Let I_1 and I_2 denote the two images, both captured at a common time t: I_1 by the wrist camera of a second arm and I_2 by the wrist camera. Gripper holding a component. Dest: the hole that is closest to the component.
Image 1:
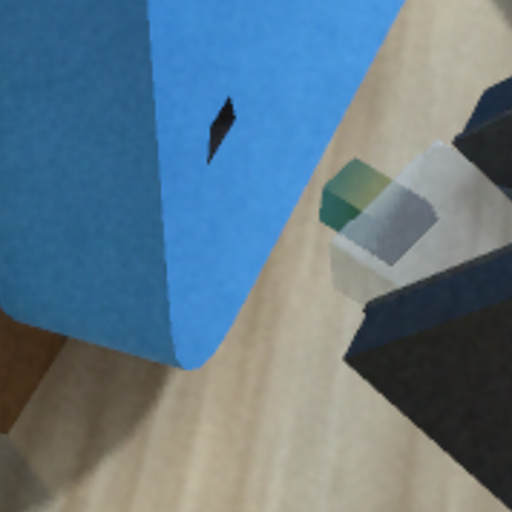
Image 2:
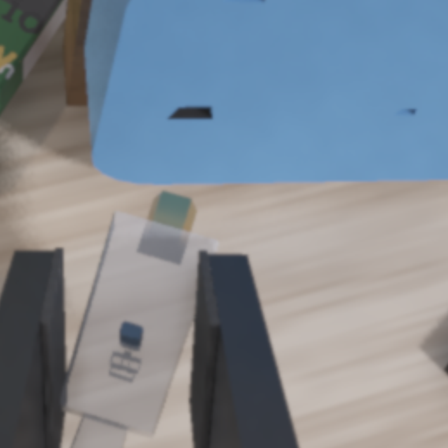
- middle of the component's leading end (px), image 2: (176, 198)

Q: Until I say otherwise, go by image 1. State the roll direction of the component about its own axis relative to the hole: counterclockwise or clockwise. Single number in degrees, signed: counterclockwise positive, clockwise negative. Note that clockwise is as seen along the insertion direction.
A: 8

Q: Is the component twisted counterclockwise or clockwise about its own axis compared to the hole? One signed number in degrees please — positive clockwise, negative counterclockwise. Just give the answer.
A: -8

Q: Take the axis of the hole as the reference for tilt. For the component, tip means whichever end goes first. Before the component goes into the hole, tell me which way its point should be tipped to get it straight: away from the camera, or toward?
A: Toward

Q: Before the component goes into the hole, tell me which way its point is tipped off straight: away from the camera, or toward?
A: Away
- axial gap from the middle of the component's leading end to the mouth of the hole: 1.2 cm
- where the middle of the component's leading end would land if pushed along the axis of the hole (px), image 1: (206, 151)

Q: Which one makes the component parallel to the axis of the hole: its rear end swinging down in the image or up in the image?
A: up

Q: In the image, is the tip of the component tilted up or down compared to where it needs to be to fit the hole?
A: up
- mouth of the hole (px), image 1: (221, 126)
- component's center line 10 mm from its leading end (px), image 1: (433, 242)
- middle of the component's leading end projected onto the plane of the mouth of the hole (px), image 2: (169, 113)
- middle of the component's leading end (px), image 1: (339, 184)
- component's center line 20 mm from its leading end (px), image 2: (131, 340)
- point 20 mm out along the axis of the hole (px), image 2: (205, 256)
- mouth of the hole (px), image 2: (192, 113)
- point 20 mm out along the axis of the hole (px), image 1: (442, 181)

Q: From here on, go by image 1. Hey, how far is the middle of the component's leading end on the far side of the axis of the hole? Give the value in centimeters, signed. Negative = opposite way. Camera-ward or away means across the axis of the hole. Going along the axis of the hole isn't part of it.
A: -0.2

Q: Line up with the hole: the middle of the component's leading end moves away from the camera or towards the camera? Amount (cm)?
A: 0.2 cm away
